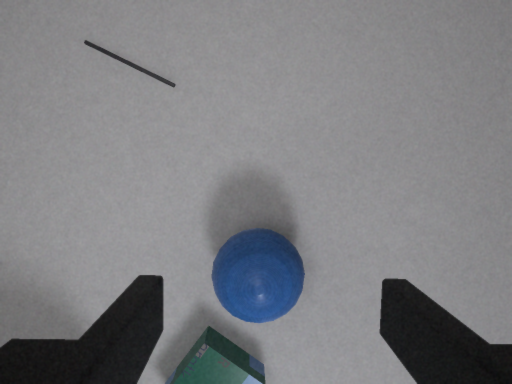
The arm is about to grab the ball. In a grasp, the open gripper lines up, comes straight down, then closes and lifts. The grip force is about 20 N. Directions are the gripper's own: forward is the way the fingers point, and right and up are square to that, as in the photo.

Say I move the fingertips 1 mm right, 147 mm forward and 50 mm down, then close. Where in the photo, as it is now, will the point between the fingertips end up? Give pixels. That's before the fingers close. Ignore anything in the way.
[260, 295]

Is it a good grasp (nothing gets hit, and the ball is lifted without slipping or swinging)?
Yes

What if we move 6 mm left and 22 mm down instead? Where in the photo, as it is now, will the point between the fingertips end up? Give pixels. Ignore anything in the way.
[255, 360]

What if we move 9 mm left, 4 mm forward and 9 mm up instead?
[248, 279]
